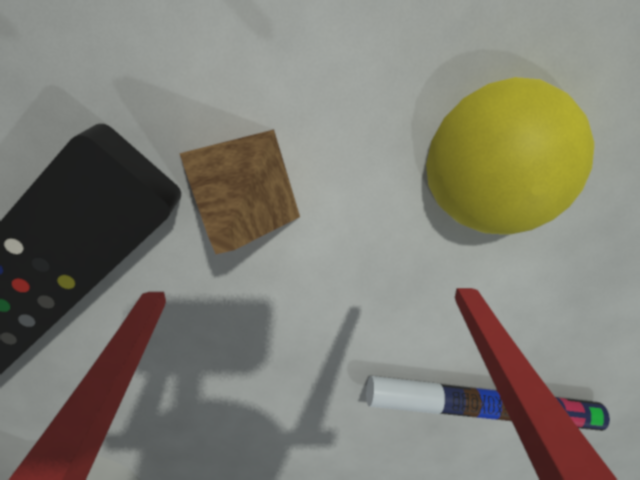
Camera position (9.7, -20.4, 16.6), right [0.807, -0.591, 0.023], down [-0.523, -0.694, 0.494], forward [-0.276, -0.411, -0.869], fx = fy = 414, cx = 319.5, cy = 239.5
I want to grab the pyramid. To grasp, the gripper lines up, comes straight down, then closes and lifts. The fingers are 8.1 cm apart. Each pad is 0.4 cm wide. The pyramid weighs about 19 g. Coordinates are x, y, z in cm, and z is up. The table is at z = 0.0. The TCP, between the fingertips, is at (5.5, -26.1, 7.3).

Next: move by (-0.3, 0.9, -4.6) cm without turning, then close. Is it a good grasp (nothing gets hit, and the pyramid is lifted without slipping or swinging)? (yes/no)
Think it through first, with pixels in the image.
Open fingertips: (177, 208) and (397, 206)
Their height above the table: 2.7 cm
Way in: clear.
The fingers overlap it by 2.2 cm from their tips.
Width at the pads: 2.1 cm
Once gripped, the pads press on it about 20° from head-on.
Weight: about 19 g
Center of mass: (237, 200), 0.3 cm horizontally from the middle of where it's gripped
The pads can hold that.
Answer: yes

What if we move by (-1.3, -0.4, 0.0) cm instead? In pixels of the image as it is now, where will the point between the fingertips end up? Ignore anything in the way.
(283, 324)

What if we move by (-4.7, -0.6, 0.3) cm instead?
(201, 387)
